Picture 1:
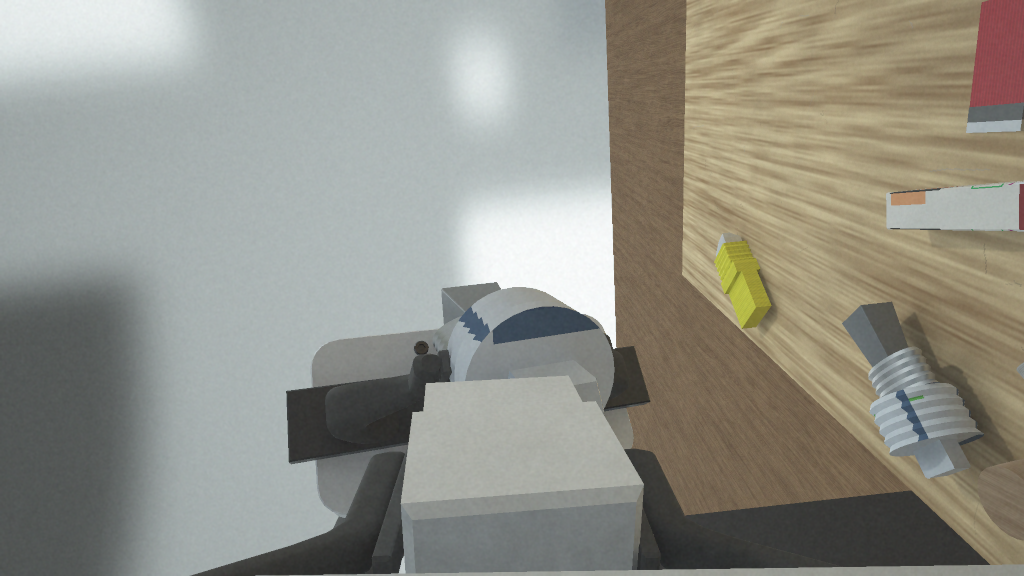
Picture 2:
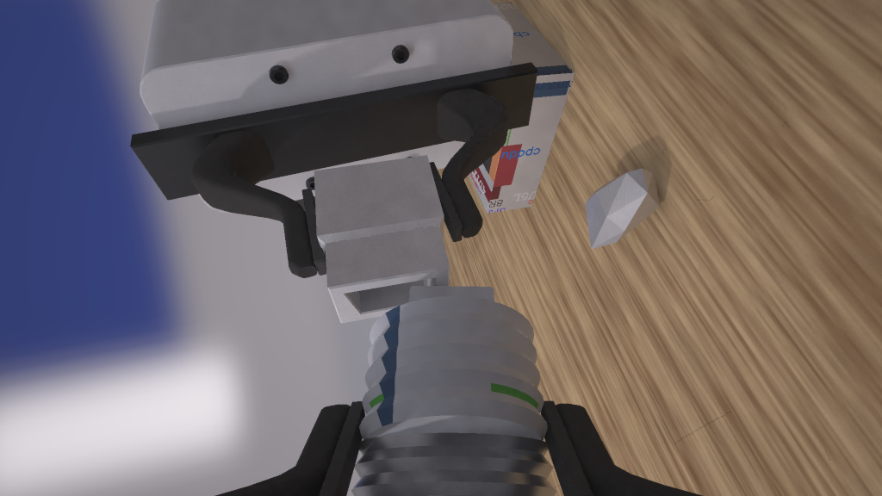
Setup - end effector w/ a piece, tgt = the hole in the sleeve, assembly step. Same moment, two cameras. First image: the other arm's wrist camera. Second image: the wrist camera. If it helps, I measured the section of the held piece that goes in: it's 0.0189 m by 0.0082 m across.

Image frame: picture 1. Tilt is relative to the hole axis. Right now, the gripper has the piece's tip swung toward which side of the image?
Right
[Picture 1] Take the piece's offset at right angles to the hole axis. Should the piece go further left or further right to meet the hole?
left
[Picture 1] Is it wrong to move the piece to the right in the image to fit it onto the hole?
Yes
